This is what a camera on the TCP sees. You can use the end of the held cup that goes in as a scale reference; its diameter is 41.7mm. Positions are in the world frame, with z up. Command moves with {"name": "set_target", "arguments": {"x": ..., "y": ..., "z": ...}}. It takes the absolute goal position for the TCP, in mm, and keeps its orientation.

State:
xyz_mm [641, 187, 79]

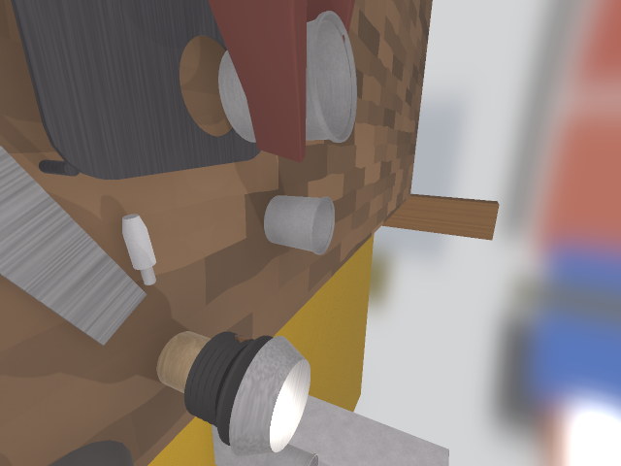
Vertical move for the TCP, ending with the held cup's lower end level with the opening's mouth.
{"name": "set_target", "arguments": {"x": 641, "y": 187, "z": 53}}
